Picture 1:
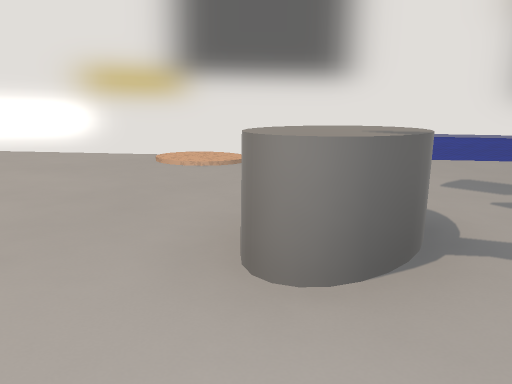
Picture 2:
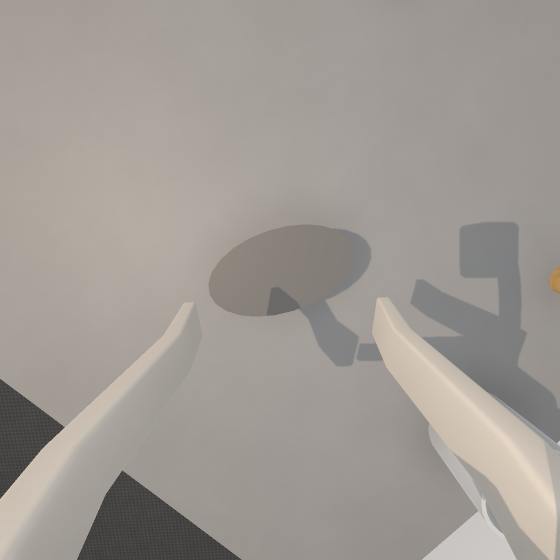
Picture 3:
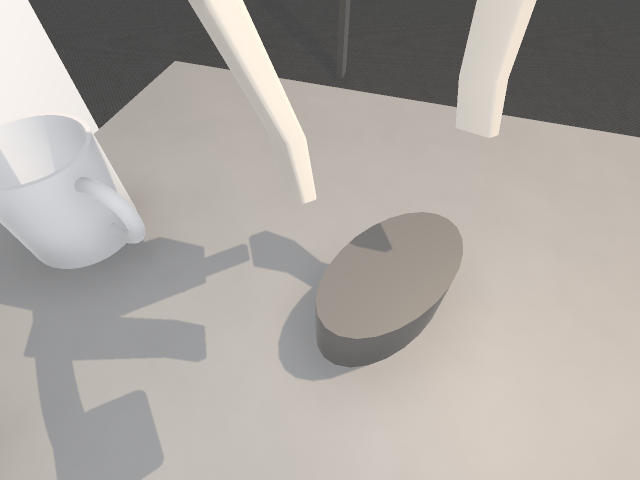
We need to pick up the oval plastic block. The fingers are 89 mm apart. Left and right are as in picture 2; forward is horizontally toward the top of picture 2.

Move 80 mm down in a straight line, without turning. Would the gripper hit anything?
Yes.
